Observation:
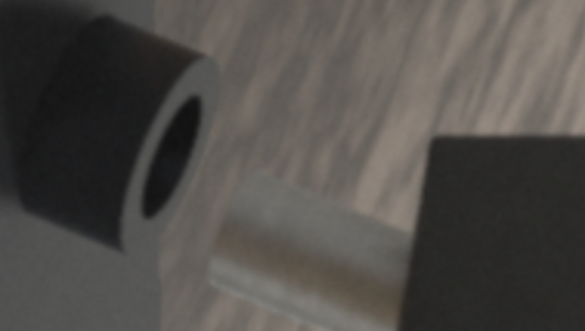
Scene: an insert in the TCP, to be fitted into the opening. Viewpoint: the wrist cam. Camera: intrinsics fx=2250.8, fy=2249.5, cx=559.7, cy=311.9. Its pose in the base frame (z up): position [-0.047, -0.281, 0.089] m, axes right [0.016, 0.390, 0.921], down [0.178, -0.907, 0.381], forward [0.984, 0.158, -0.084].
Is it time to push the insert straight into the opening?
No. Move the insert 2 mm toward the top of the picture and 6 mm away from the viewer. Then slide it straight in.

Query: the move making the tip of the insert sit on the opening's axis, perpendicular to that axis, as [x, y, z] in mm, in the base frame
[5.3, 3.0, 0.0]

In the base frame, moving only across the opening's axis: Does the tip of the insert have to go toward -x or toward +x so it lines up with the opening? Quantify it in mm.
+x, 5 mm

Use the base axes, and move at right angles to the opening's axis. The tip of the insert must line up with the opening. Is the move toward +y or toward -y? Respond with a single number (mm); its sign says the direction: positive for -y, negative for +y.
-3

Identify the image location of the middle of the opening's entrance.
(172, 157)

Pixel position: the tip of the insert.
(236, 227)

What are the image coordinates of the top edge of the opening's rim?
(198, 94)

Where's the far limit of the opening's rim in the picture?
(188, 164)

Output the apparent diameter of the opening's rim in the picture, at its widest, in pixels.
135 px

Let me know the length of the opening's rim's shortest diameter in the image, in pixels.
37 px

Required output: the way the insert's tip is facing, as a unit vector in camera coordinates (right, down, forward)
[-0.92, -0.38, 0.08]

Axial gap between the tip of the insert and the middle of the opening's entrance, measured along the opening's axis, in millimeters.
6 mm

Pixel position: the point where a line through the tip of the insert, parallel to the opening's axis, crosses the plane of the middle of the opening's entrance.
(129, 183)
